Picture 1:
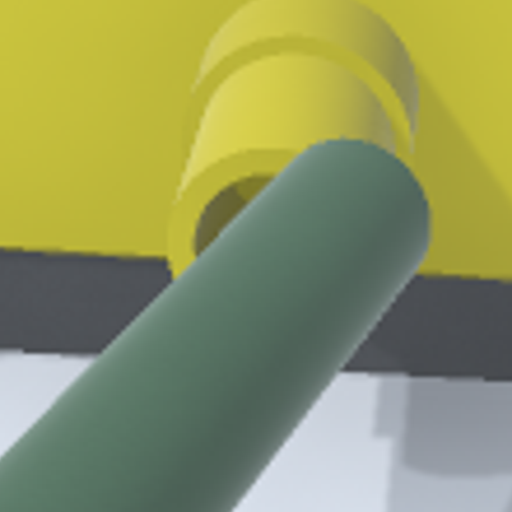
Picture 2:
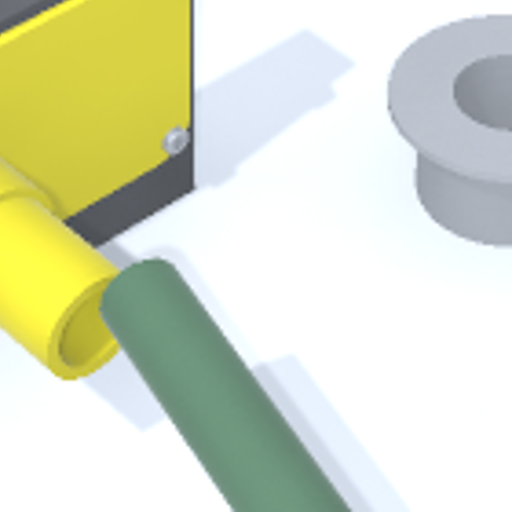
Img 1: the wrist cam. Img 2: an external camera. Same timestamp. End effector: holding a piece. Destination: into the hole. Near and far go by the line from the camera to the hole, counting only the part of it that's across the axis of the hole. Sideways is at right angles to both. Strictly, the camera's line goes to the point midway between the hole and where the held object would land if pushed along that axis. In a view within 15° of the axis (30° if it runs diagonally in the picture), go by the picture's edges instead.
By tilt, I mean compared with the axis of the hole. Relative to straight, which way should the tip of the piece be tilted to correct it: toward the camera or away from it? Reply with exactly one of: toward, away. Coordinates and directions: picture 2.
toward
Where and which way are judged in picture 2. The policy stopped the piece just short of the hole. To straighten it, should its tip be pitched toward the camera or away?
Its tip should be pitched toward the camera.
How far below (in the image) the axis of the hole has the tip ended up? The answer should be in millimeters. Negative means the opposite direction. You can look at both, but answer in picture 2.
-9.7
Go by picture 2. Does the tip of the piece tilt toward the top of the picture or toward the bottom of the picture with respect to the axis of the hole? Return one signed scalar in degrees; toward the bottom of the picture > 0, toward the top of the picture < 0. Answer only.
-11.3
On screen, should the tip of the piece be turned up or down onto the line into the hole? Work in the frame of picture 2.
down
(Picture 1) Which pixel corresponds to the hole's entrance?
(274, 250)
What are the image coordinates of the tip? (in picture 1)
(353, 217)
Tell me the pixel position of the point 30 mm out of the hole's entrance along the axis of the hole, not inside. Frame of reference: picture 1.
(245, 382)
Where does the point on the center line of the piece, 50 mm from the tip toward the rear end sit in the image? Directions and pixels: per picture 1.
(168, 430)
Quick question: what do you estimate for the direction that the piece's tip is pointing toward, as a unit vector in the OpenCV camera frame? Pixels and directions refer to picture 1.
[0.26, -0.50, 0.82]
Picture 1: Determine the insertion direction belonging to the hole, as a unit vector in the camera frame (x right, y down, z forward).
[0.02, -0.55, 0.84]
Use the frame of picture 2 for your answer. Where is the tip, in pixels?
(140, 294)
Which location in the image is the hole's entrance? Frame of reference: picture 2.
(94, 327)
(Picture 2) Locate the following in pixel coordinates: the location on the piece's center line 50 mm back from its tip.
(266, 474)
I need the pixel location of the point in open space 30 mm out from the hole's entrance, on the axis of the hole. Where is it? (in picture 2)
(201, 418)
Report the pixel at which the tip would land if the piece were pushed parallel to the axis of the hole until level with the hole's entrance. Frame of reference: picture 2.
(128, 284)
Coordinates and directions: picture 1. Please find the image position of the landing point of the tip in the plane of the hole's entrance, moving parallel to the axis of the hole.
(355, 204)
